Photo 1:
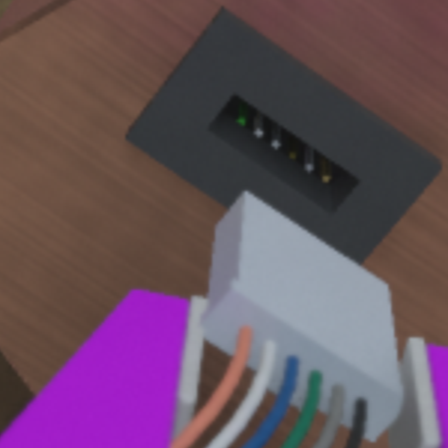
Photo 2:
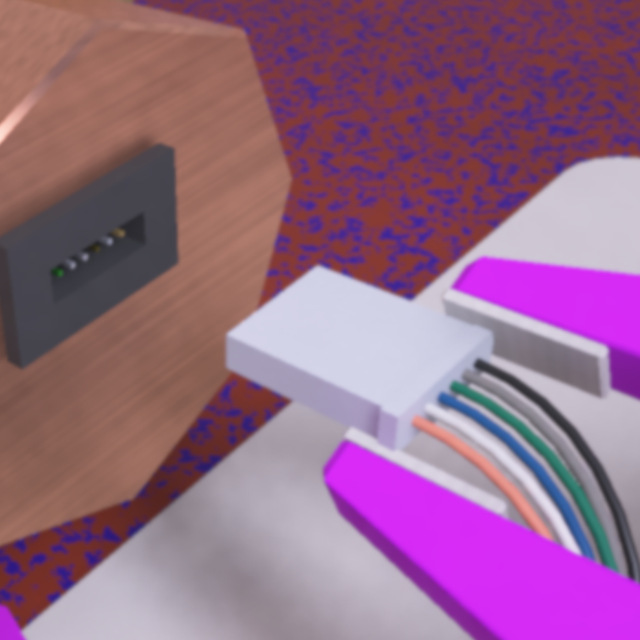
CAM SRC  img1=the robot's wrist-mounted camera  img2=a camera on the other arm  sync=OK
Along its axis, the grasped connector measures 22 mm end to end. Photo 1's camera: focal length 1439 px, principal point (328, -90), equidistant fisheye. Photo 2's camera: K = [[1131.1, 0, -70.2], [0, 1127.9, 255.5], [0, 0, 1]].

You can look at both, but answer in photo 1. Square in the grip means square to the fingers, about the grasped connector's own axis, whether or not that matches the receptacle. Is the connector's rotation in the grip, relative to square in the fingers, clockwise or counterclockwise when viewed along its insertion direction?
Clockwise

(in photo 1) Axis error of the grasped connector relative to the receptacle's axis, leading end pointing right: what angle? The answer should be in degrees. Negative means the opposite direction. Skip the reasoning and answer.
0

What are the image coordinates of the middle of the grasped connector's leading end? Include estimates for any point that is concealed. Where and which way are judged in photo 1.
(302, 254)

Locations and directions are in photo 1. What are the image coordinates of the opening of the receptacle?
(284, 155)

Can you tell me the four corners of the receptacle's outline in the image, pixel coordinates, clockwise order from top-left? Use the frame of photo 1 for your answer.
(234, 93), (361, 180), (332, 215), (206, 129)

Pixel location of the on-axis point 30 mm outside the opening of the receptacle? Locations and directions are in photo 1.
(281, 270)

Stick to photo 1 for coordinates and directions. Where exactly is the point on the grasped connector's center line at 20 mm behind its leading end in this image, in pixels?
(304, 355)

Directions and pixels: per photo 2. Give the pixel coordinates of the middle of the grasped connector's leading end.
(271, 314)

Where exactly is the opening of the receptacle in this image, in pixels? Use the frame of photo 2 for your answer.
(99, 257)

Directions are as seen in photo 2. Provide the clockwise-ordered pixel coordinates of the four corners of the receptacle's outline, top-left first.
(50, 270), (144, 211), (145, 244), (53, 304)

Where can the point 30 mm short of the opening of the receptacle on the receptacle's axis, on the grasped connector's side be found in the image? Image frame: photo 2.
(285, 340)

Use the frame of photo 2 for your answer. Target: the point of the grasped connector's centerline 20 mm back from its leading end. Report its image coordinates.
(426, 382)

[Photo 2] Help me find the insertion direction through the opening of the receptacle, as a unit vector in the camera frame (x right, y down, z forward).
[-0.64, -0.33, 0.69]

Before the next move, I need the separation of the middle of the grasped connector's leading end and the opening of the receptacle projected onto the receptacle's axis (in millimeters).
26.7 mm

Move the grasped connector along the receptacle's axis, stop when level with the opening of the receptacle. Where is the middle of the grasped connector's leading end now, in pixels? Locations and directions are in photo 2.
(107, 243)

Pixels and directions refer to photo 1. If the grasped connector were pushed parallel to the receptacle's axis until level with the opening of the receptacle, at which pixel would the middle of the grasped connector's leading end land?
(302, 154)
